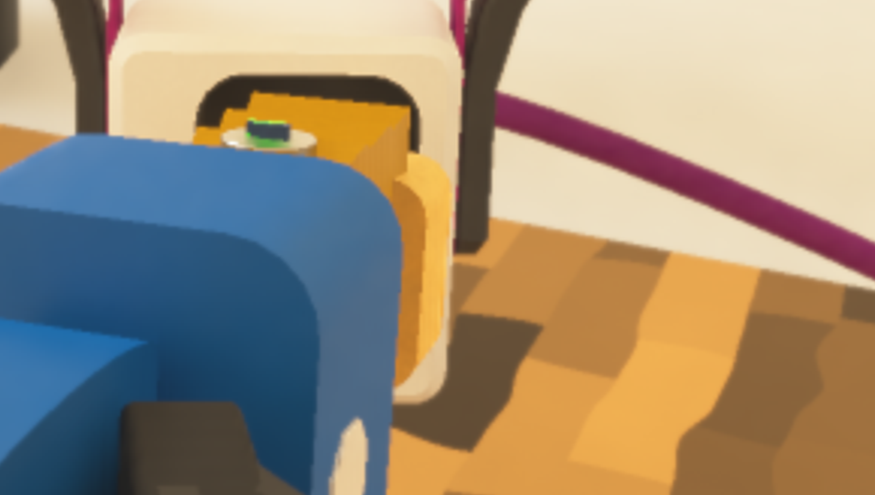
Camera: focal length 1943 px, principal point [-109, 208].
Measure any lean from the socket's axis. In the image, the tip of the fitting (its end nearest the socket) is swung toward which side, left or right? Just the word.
right
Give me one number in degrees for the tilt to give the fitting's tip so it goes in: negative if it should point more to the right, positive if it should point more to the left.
+15.9°
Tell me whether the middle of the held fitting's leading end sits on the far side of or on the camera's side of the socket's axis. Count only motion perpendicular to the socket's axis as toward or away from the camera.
camera's side
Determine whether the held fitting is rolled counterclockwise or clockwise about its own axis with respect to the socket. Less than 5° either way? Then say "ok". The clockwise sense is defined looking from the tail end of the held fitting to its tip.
ok
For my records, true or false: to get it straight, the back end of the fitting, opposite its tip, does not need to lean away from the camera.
False
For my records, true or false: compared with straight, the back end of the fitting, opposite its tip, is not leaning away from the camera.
True
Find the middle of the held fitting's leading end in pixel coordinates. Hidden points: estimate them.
[344, 244]
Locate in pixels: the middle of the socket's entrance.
[305, 180]
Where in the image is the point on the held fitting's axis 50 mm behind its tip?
[148, 433]
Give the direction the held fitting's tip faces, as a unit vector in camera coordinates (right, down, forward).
[0.46, -0.24, 0.86]
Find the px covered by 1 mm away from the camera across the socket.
9.6
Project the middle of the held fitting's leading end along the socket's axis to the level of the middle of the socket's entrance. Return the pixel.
[338, 172]
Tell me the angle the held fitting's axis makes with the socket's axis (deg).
16.4°
